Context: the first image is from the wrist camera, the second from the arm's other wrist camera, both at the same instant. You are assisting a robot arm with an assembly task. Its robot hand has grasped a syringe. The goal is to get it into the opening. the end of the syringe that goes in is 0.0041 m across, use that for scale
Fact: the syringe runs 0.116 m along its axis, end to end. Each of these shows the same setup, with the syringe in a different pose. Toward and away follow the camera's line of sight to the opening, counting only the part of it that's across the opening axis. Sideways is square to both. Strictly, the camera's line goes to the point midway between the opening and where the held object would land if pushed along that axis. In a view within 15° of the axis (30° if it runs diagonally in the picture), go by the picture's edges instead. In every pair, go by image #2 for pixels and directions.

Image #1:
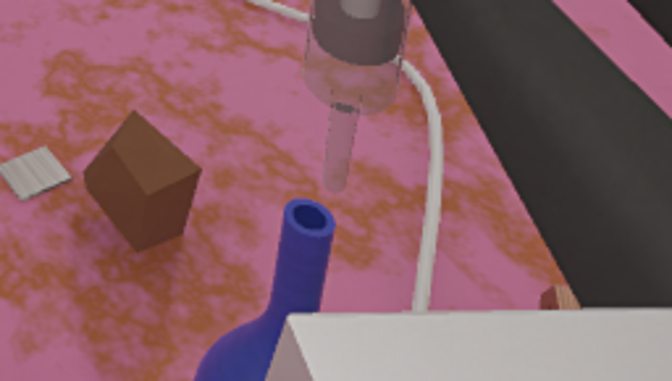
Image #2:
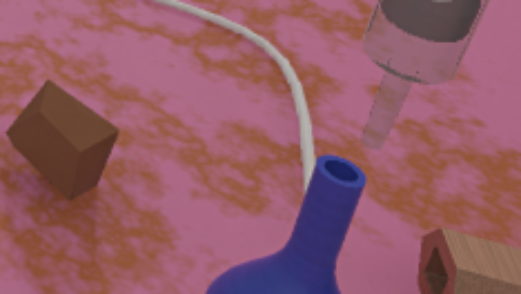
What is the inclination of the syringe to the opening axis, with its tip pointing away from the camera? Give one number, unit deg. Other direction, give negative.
+8
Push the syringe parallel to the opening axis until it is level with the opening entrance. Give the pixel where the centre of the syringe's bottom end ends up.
(358, 178)

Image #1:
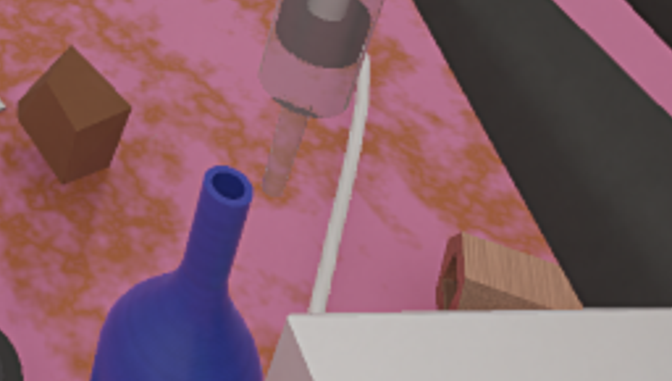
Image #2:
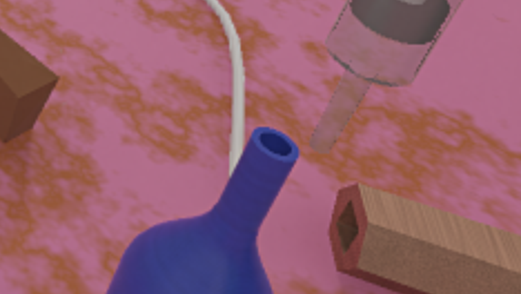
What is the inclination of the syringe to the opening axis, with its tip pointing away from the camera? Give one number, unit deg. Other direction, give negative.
+1
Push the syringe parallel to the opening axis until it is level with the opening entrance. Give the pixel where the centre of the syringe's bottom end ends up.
(314, 155)
